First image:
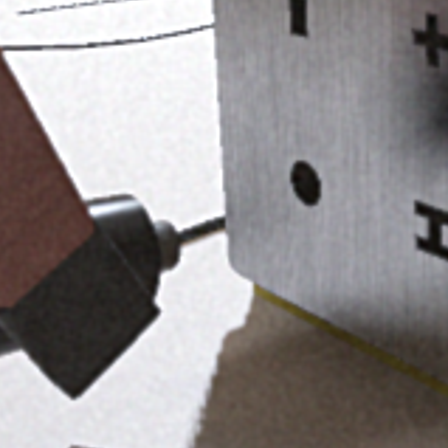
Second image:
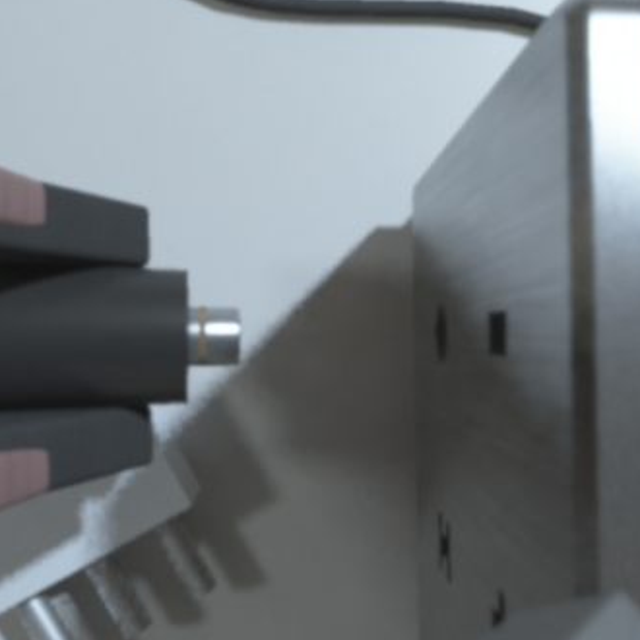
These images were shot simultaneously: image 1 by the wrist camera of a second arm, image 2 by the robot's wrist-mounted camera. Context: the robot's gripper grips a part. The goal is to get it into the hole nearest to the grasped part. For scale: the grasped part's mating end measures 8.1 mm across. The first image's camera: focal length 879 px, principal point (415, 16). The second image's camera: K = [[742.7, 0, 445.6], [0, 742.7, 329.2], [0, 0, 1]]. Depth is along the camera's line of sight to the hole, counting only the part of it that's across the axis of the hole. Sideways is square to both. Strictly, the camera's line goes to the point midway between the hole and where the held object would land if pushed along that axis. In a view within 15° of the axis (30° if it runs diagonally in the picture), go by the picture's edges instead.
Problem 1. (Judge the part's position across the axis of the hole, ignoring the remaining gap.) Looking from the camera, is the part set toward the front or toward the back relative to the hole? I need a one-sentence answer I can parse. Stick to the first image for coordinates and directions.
It is set toward the back.

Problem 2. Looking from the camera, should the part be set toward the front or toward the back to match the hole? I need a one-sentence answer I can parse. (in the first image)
It should be set toward the front.

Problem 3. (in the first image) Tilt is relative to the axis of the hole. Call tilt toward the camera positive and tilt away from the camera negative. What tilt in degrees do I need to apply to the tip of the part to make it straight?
+3°

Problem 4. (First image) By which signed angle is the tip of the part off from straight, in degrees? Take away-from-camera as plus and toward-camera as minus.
+3°
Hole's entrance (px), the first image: (305, 183)
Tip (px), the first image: (167, 245)
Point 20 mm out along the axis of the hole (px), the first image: (211, 219)
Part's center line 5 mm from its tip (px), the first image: (138, 251)
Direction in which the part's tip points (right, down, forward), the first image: [0.68, -0.01, 0.73]
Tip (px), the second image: (238, 336)
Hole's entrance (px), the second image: (441, 333)
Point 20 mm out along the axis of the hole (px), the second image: (298, 335)
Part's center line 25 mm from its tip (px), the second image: (33, 337)
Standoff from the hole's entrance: 0.0282 m
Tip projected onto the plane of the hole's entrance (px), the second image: (439, 333)
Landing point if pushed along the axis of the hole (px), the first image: (306, 190)

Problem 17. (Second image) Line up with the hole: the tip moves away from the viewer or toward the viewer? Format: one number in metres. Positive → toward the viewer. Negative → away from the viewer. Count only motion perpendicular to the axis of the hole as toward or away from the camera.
0.0014

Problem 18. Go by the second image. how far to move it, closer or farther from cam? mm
closer, 1.4 mm
